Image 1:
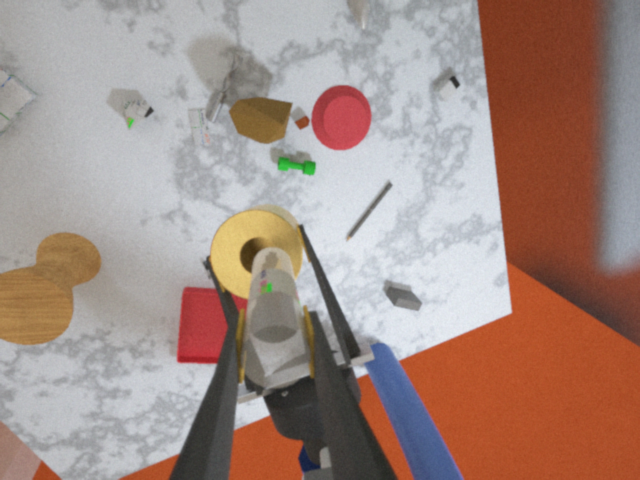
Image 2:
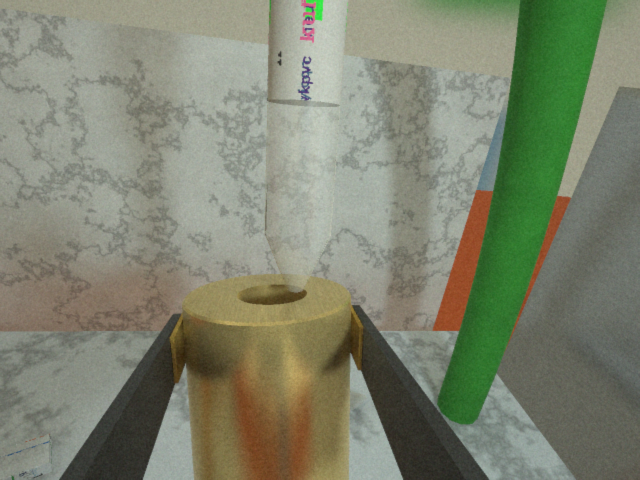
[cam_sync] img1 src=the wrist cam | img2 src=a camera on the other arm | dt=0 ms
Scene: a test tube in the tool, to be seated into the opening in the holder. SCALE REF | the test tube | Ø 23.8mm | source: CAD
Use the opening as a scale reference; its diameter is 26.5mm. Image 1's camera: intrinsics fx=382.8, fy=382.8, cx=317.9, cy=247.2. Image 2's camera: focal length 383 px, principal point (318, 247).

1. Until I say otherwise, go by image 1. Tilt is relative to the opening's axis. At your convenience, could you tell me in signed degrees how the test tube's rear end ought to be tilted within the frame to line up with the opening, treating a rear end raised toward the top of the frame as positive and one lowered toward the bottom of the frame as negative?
+5°
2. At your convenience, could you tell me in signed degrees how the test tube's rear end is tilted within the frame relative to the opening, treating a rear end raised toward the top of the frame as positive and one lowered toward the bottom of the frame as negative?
-5°
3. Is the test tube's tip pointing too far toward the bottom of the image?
No
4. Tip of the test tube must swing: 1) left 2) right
2
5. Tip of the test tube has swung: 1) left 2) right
1
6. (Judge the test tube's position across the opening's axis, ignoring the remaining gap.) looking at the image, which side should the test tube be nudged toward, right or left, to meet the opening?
left
